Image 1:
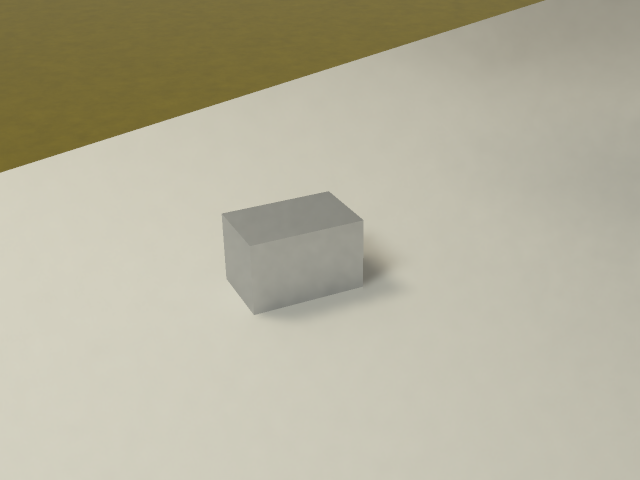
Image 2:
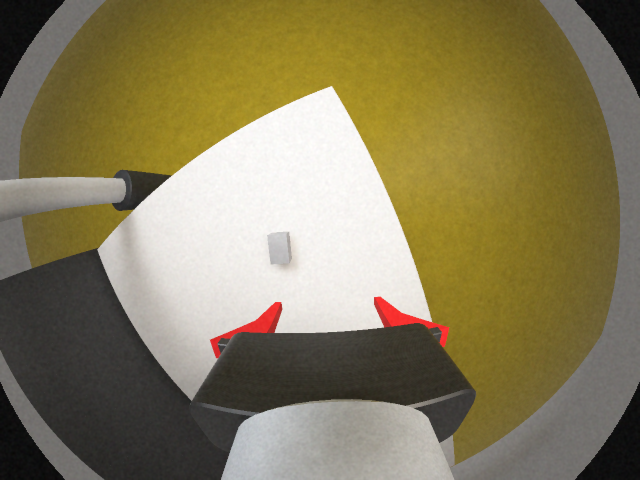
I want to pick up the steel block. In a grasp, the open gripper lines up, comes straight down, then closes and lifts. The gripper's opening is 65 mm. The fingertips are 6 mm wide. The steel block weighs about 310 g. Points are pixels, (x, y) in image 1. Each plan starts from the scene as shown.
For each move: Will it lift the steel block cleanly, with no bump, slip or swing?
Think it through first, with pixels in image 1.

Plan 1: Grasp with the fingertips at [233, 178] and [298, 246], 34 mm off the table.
Way in: clear.
Between the pads: nothing. They close 5 mm short of it.
Answer: No

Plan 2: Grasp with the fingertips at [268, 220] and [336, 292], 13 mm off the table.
Way in: clear.
The fingers overlap it by 16 mm from their tips.
Width at the pads: 29 mm
Once gripped, the pads press on it head-on.
Weight: about 310 g
Center of mass: [292, 250], 3 mm horizontally from the middle of where it's gripped
The pads can hold that.
Answer: Yes

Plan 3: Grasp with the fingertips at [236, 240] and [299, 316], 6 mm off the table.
Way in: clear.
The fingers overlap it by 22 mm from their tips.
Width at the pads: 29 mm
Once gripped, the pads press on it head-on.
Weight: about 310 g
Center of mass: [292, 250], 12 mm horizontally from the middle of where it's gripped
The pads can hold that.
Answer: Yes

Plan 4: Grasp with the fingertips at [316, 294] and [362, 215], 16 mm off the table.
Way in: clear.
The fingers overlap it by 13 mm from their tips.
They meet a corner or a slope.
That's too steep for friction to hold.
Answer: No

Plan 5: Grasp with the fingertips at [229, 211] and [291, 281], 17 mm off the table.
Way in: clear.
The fingers overlap it by 12 mm from their tips.
Width at the pads: 29 mm
Once gripped, the pads press on it about 5° from head-on.
Weight: about 310 g
Center of mass: [292, 250], 12 mm horizontally from the middle of where it's gripped
The pads can hold that.
Answer: Yes

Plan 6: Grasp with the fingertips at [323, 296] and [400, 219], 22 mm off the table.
Way in: clear.
Between the pads: nothing. They close 4 mm to the side of it.
Answer: No
